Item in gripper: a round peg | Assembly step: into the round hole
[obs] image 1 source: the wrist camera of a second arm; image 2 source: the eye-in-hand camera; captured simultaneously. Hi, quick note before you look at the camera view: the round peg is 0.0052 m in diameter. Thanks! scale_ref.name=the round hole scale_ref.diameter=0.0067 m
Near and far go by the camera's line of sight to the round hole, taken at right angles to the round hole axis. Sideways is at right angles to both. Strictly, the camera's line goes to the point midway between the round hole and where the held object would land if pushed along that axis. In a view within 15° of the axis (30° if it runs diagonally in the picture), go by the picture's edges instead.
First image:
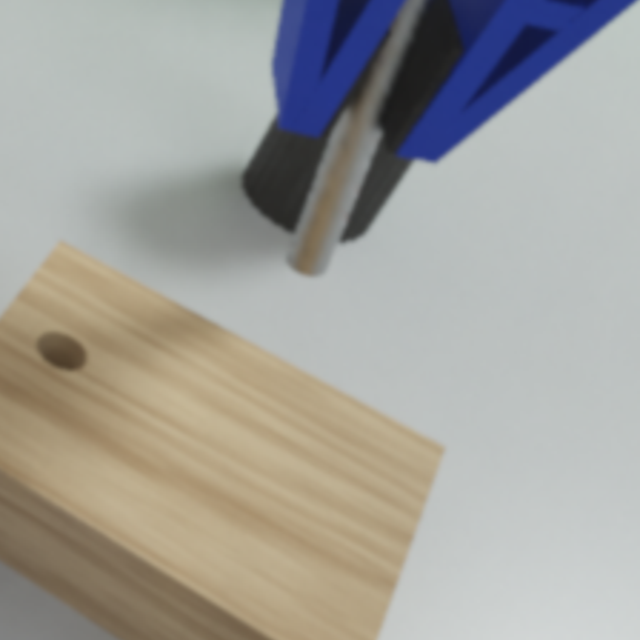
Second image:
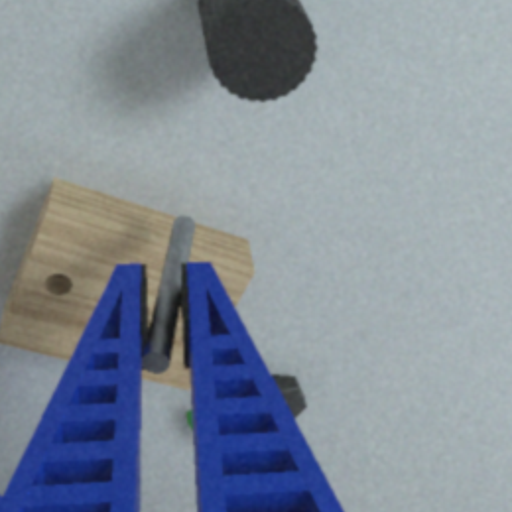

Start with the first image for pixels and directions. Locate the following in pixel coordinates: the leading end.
[306, 263]

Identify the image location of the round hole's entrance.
[61, 350]

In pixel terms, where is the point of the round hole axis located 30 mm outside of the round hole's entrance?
[146, 182]

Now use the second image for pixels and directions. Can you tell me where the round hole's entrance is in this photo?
[58, 284]

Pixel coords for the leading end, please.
[184, 225]

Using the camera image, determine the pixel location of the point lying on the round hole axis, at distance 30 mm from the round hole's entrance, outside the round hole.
[46, 369]

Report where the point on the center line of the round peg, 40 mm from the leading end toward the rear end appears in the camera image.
[160, 341]

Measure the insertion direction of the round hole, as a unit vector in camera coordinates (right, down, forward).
[-0.12, -0.54, 0.83]

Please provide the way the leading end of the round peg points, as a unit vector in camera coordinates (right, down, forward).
[0.04, -0.54, 0.84]

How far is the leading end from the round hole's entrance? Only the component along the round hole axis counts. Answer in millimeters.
7.4 mm

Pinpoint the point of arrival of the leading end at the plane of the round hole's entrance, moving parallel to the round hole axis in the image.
[182, 207]

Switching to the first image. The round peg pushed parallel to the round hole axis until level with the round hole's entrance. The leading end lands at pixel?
[283, 300]

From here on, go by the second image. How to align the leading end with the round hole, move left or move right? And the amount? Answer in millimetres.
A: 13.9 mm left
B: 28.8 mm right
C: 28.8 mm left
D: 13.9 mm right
C

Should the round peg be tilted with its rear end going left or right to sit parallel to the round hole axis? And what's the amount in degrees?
Right, 9.1°

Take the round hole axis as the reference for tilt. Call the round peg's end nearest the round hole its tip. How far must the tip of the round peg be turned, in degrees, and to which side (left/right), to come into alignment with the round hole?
9.1 degrees, left

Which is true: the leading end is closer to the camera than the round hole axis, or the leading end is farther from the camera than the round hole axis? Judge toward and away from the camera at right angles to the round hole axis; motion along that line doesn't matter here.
Closer

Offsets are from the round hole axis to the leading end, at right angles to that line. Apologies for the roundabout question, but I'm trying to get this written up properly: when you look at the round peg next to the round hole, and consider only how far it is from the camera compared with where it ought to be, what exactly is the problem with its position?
It's too close to the camera

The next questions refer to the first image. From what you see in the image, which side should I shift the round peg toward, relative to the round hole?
The left

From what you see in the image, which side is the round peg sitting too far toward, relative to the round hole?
The right
